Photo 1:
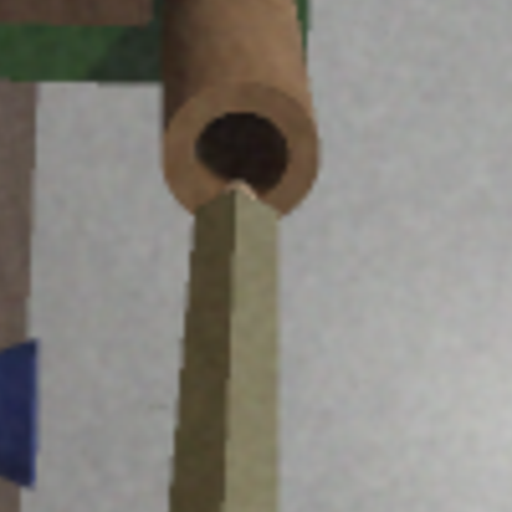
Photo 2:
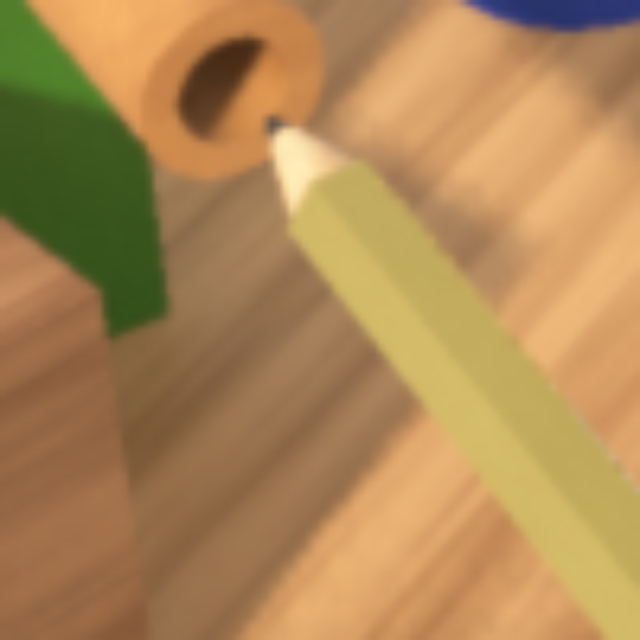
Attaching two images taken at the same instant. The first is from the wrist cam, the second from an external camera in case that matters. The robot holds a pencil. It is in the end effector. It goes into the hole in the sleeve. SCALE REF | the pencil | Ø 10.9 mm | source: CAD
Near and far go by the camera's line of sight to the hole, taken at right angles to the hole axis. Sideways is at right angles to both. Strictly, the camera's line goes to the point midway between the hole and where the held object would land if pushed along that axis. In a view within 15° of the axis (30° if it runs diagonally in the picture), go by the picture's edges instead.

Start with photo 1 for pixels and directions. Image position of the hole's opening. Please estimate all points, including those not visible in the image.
(240, 156)

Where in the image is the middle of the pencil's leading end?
(237, 182)

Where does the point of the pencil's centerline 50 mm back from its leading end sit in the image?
(229, 376)

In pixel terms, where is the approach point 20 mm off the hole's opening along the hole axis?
(246, 224)

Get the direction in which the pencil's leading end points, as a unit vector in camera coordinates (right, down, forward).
[0.07, -0.46, 0.89]

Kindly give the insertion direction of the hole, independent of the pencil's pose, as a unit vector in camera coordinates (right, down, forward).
[0.03, -0.47, 0.88]

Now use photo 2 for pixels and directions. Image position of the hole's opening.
(233, 90)

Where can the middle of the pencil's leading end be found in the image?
(269, 119)

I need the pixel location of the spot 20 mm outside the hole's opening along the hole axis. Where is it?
(329, 199)

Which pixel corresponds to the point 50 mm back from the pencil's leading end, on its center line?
(527, 442)

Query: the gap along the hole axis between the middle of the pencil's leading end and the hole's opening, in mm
5.4 mm

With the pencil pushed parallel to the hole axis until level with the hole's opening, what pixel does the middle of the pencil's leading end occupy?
(243, 91)

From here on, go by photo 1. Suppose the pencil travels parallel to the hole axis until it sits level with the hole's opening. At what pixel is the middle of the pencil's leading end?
(236, 164)

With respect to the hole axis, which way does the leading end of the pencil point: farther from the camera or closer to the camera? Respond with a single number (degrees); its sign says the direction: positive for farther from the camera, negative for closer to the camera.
+1

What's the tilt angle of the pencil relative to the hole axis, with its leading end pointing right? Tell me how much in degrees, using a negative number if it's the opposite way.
+3

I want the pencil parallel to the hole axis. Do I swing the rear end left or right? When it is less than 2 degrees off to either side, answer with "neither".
Right

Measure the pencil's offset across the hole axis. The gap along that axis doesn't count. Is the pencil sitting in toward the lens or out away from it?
out

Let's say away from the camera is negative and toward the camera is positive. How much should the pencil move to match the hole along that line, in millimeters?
+1.0 mm
